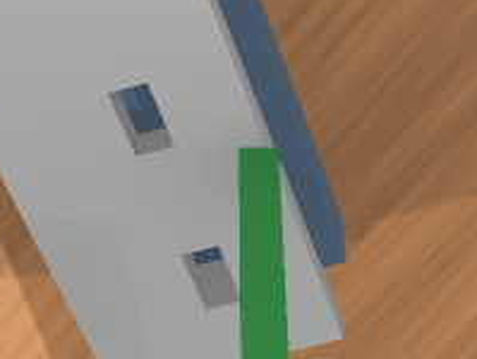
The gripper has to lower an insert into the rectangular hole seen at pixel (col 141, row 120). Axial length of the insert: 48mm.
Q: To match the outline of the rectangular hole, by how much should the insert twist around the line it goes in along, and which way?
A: Anticlockwise, 17.3°.

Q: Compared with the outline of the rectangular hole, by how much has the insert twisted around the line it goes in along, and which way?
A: Clockwise, 17.3°.

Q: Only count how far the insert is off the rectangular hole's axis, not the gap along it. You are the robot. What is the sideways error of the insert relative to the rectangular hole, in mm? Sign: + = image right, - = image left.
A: +14.6 mm

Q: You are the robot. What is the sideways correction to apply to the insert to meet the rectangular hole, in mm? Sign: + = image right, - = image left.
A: -14.6 mm

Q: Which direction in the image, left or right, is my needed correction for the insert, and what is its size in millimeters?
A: Left, 14.6 mm

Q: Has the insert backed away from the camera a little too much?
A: Yes

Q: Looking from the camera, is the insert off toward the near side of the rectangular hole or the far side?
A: Far side
